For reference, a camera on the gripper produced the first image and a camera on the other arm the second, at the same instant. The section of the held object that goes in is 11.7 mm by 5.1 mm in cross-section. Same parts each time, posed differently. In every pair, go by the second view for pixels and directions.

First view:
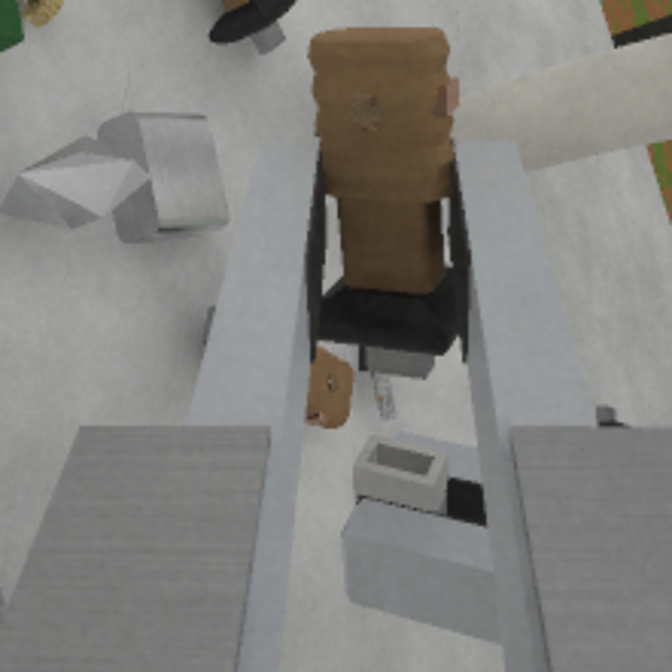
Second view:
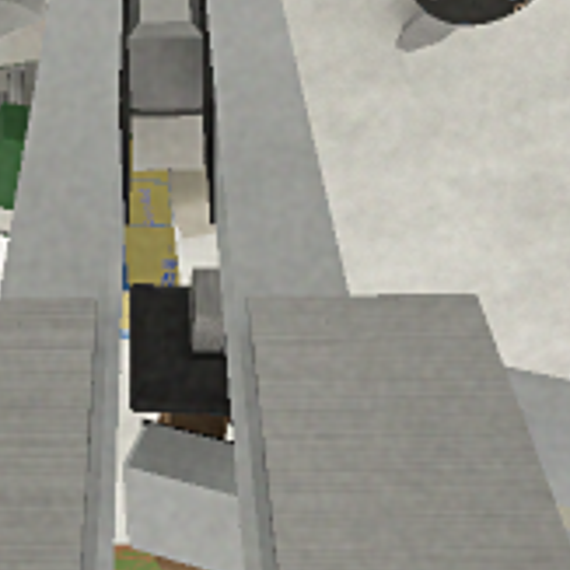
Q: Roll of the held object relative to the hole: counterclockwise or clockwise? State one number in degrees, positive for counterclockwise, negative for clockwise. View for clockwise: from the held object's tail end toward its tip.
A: -1
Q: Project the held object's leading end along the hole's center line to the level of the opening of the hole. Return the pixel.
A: x=208, y=147

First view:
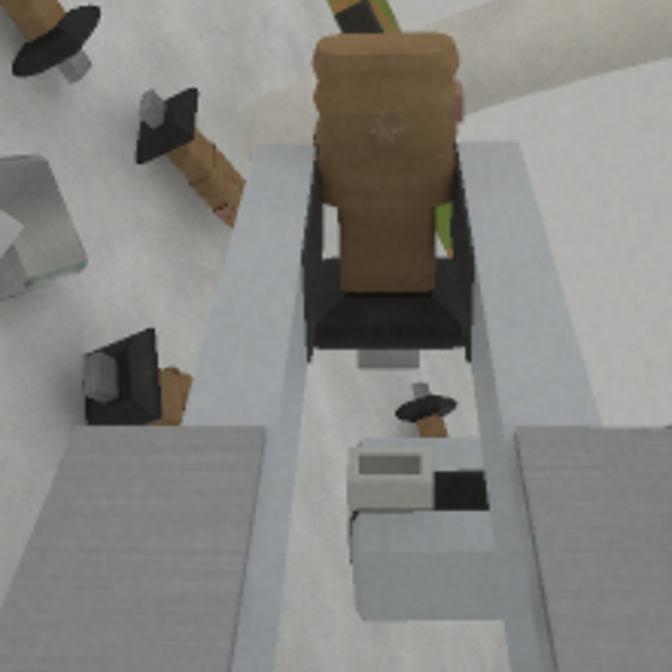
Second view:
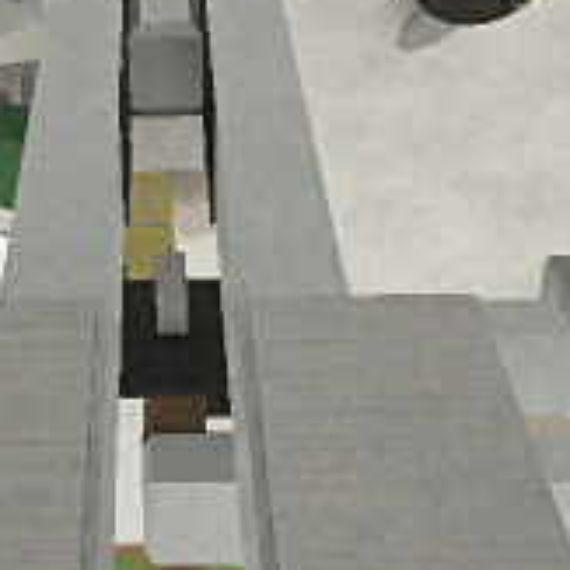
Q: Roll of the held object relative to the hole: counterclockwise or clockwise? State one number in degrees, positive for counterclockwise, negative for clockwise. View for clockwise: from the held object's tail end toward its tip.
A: 0
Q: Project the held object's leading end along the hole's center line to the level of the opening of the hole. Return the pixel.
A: x=167, y=140

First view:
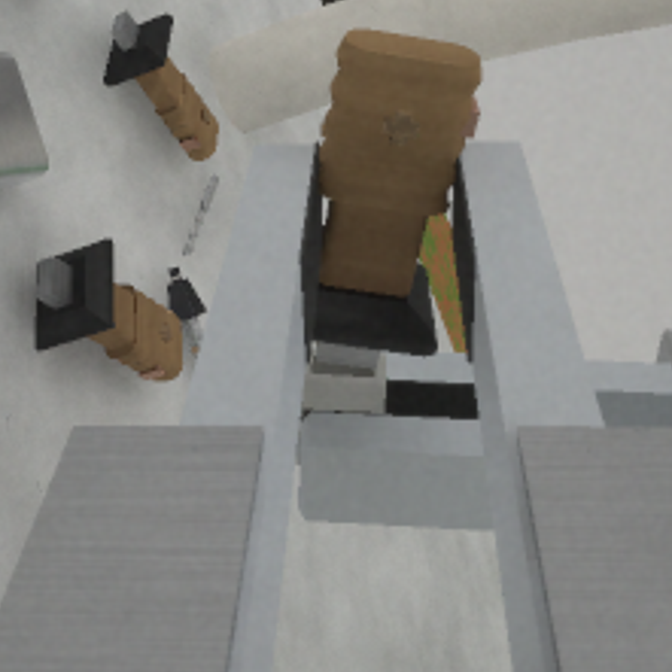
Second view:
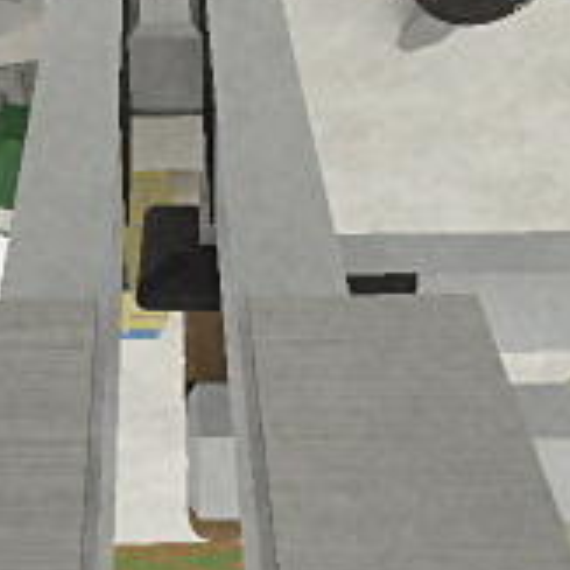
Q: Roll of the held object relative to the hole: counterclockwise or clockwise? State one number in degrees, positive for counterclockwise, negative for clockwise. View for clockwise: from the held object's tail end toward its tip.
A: +2
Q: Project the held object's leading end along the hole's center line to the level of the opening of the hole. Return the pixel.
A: x=214, y=140
